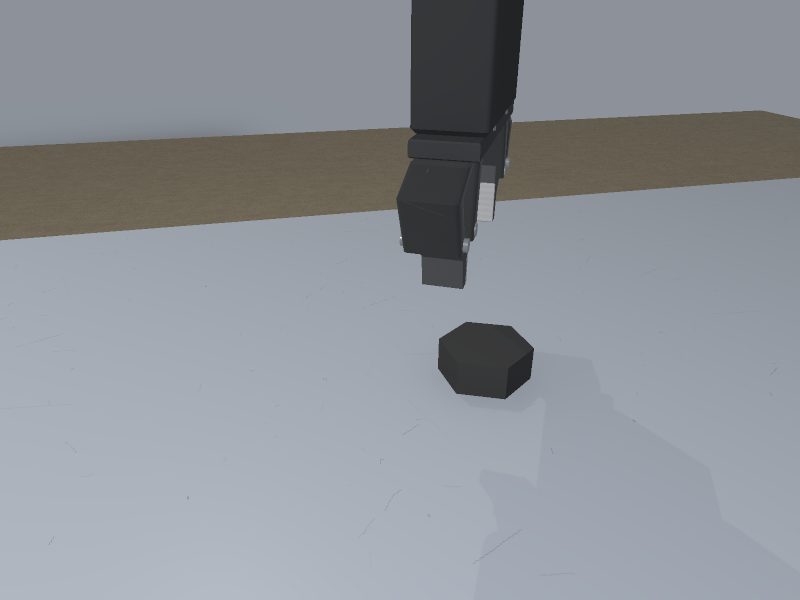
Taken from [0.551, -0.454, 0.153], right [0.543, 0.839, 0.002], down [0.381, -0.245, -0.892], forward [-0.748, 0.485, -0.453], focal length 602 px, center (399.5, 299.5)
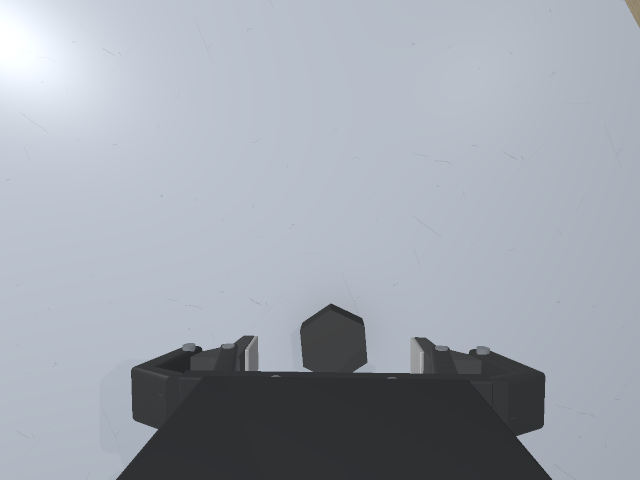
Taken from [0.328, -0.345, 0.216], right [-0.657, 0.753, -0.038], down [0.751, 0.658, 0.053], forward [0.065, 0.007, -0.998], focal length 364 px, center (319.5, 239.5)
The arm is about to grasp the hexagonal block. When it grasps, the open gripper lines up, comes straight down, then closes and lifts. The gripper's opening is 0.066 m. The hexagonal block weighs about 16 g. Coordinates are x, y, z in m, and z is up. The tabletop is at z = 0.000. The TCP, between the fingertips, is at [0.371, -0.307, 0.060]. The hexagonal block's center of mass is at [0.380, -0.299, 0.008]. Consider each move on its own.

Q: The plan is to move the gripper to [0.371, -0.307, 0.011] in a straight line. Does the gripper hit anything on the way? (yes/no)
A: no

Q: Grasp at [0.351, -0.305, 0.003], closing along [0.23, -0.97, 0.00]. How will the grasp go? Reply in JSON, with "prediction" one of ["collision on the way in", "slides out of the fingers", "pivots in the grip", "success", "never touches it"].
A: {"prediction": "never touches it"}

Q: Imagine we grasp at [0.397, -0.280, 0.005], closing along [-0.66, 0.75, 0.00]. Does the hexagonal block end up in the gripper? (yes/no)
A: no

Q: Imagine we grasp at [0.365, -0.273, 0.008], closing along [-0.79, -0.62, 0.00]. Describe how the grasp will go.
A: The fingers miss it, and close on air.

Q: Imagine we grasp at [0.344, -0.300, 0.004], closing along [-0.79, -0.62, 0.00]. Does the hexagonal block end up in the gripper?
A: No

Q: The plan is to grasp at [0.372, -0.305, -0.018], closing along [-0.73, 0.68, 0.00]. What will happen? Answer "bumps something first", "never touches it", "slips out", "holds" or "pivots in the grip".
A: bumps something first
